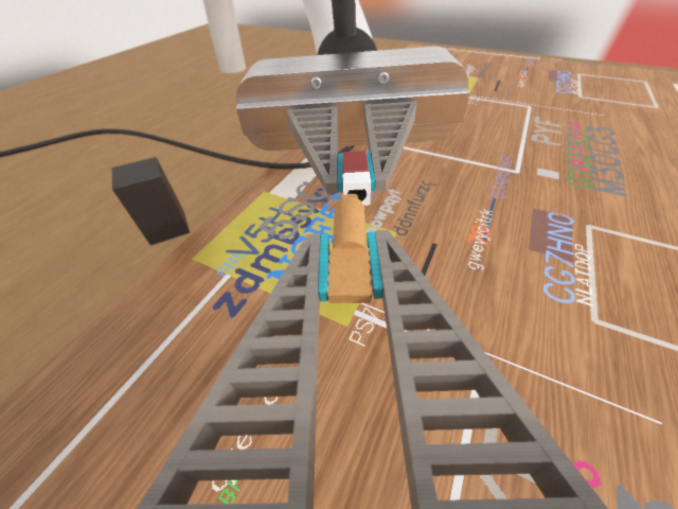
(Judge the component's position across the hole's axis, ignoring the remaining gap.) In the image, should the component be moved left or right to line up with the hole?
Right
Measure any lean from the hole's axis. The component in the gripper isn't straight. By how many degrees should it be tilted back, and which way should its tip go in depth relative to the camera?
1.8°, tip away from the camera
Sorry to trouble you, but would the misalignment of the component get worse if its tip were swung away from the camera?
No
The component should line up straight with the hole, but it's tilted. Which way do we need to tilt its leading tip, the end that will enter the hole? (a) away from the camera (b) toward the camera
a
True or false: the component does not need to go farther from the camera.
True
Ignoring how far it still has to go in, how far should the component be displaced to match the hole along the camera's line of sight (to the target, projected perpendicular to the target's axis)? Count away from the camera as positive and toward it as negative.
-1.1 mm
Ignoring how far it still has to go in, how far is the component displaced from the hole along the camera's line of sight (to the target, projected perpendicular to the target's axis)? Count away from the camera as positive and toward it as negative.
+1.1 mm
